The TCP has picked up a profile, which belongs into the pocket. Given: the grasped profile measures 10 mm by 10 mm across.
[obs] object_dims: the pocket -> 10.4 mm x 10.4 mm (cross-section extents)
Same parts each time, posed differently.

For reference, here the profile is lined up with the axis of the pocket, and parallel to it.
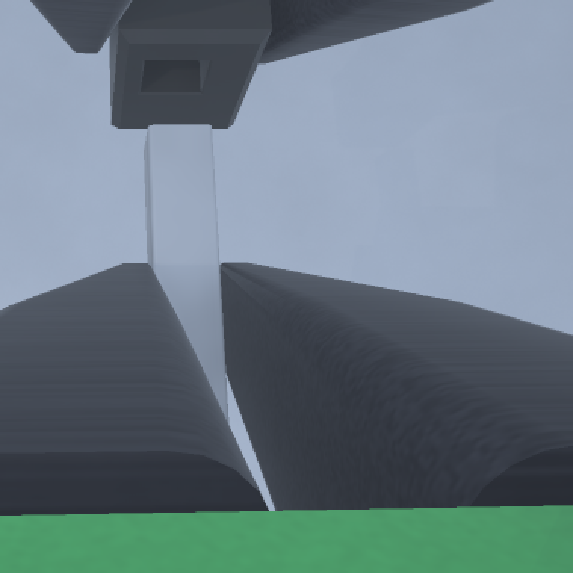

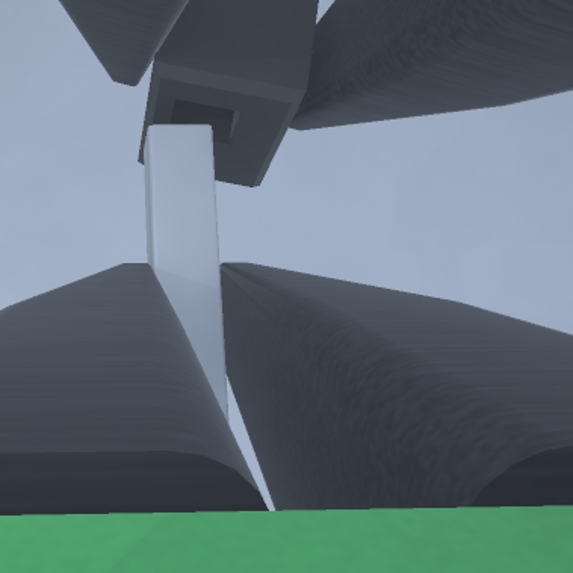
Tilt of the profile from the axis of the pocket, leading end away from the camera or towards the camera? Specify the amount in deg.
4° towards
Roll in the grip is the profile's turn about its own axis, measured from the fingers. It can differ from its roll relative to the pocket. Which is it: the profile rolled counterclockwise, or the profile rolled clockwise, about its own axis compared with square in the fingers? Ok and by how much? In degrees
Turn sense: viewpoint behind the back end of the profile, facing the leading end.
0°
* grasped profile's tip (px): [176, 139]

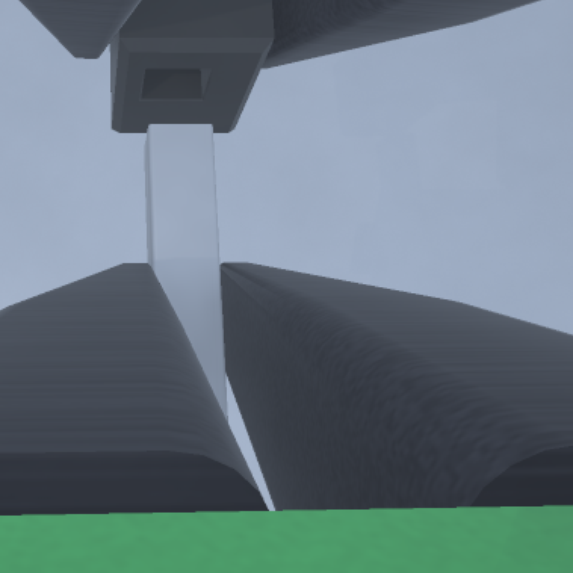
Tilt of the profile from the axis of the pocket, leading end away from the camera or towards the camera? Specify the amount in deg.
0°
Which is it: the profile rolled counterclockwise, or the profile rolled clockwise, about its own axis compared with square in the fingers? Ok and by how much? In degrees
0°
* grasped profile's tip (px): [177, 137]

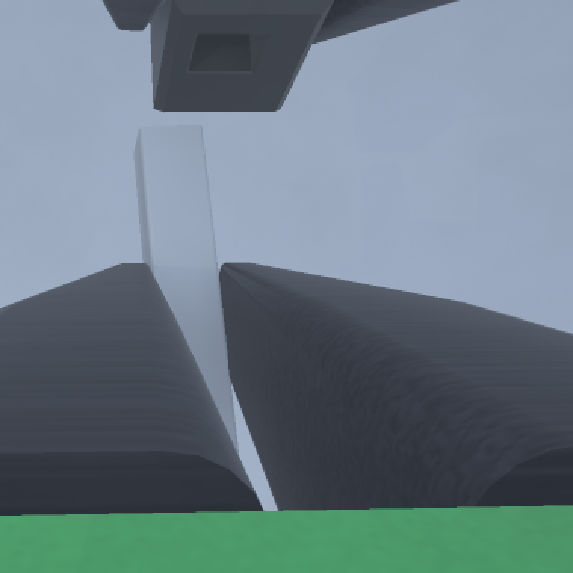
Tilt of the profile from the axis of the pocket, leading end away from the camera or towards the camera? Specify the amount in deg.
1° towards
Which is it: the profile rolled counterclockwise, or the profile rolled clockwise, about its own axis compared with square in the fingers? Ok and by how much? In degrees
2° clockwise
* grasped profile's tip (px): [166, 140]
